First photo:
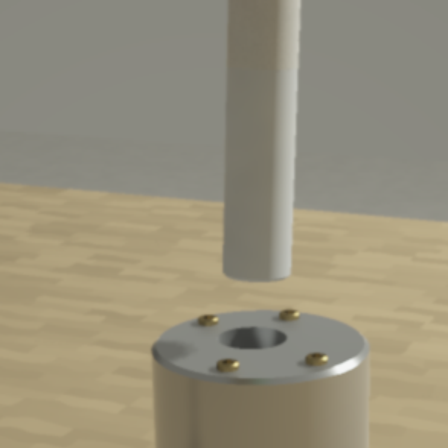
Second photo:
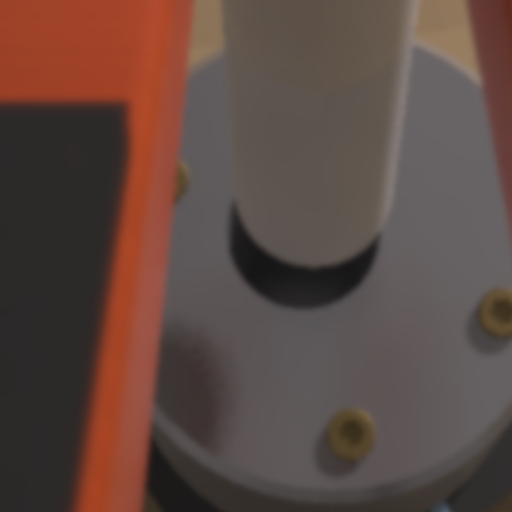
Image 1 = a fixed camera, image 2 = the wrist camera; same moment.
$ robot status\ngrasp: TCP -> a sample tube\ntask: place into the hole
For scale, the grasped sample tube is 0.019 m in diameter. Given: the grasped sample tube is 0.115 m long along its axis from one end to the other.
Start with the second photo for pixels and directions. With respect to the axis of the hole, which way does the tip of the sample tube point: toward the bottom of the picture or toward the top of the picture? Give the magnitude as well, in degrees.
5° down

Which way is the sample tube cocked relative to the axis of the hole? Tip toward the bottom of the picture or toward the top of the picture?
Down

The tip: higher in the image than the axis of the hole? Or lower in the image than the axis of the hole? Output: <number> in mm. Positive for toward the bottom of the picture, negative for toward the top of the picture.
-0.8

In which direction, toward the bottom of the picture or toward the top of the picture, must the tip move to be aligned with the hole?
Down
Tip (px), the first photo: [256, 276]
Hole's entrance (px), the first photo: [252, 337]
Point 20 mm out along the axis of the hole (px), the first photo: [251, 270]
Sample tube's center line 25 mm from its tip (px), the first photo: [258, 187]
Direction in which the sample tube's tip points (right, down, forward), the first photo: [-0.02, 0.96, 0.26]
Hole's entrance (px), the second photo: [303, 230]
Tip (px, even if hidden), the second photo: [313, 190]
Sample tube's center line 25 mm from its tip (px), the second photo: [315, 116]
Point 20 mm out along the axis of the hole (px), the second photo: [304, 193]
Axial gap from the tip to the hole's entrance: 18.2 mm
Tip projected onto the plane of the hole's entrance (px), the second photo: [312, 224]
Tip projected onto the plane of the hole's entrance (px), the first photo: [257, 337]
